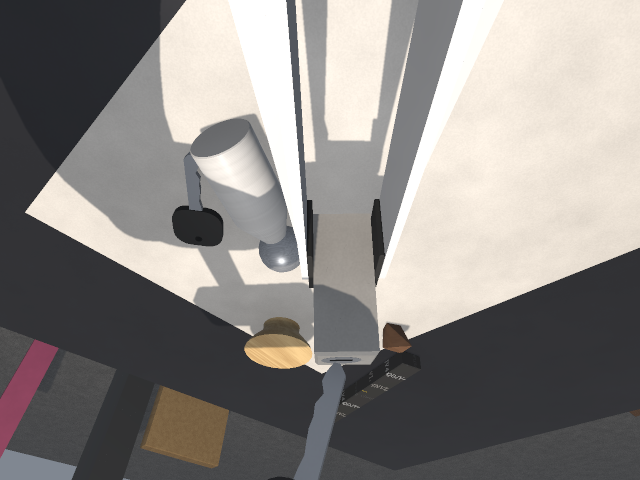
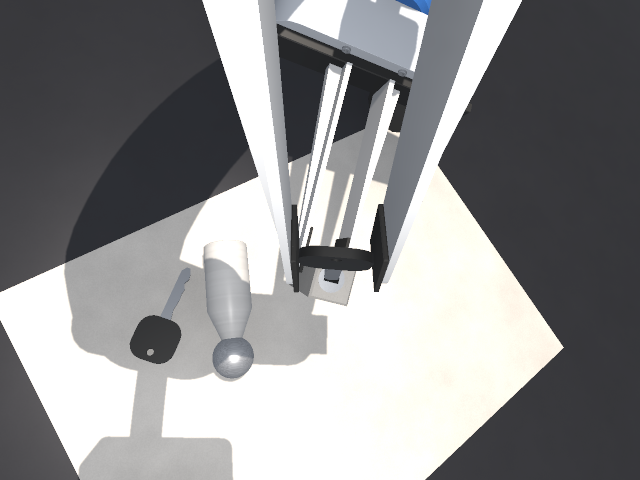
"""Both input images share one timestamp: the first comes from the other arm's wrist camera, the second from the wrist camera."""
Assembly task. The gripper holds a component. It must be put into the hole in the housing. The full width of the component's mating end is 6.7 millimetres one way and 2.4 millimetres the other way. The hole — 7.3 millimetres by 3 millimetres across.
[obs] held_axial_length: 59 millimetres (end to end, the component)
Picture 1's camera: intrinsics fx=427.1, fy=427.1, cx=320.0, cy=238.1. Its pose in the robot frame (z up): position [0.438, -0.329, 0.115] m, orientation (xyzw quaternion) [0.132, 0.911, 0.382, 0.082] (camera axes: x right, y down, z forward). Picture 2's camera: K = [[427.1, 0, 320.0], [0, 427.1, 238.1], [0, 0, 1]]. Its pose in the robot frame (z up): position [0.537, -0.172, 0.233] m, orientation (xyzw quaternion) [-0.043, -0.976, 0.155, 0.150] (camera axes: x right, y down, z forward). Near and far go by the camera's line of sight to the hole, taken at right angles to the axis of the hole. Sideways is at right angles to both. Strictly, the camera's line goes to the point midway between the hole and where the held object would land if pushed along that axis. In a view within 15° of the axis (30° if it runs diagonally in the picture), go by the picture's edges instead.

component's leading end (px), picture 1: (337,364)
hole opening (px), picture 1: (341,360)
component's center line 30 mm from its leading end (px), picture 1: (308,468)
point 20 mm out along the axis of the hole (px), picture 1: (343,429)
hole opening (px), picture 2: (331,279)
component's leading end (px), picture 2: (330,277)
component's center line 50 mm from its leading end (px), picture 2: (336,257)
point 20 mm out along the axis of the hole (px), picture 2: (345,284)
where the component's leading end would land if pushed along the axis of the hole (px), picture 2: (329,276)
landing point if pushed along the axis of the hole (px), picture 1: (337,359)
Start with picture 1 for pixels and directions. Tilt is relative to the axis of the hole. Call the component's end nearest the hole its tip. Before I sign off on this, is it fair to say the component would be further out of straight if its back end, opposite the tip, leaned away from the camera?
No
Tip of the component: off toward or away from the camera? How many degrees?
Away, 11°
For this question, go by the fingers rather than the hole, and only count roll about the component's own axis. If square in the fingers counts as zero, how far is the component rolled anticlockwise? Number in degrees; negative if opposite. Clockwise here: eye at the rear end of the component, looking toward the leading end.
-5
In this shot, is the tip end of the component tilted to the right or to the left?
It's tilted to the right.
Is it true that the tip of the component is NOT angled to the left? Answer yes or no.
yes
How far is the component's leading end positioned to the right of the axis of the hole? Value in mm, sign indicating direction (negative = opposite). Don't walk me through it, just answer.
-1.1
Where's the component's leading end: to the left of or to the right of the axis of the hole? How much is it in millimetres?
left, 1.1 mm
